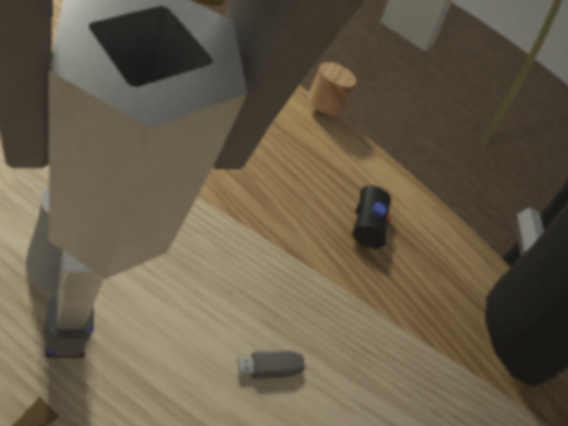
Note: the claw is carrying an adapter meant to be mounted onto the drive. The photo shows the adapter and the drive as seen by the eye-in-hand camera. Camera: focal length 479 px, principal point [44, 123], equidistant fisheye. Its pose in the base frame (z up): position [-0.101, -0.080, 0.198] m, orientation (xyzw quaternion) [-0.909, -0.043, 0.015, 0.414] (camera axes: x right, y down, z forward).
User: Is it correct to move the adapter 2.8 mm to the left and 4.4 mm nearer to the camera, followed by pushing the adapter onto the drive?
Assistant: No. That move goes the wrong way. Twist the adapter 22° clockwise, as seen from its back end. Move the adapter 2.8 mm to the left and 4.4 mm further from the camera. Then slide it straight on.
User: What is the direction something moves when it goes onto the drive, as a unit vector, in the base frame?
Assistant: [-0.02, 0.22, -0.97]
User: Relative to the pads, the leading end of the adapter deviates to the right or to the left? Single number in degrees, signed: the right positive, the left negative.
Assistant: 1
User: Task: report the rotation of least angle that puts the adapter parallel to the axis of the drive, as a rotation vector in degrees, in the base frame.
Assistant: [2, 1, 0]
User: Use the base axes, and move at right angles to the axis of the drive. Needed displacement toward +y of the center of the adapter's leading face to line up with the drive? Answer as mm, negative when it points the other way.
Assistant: 4.8
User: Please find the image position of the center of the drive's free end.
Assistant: [86, 252]
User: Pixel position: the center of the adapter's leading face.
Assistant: [110, 217]
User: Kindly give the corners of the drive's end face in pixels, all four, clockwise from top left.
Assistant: [64, 232], [106, 232], [108, 272], [64, 272]
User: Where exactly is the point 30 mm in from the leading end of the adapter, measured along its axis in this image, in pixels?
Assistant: [139, 95]
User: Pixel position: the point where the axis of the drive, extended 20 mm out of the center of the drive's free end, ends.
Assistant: [94, 214]
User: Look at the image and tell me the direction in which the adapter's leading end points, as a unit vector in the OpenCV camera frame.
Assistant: [0.01, 0.62, 0.79]
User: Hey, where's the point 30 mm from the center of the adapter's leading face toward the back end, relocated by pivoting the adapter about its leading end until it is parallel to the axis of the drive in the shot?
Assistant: [143, 103]
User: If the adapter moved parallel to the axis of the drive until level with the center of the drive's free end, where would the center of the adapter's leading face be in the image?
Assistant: [93, 273]
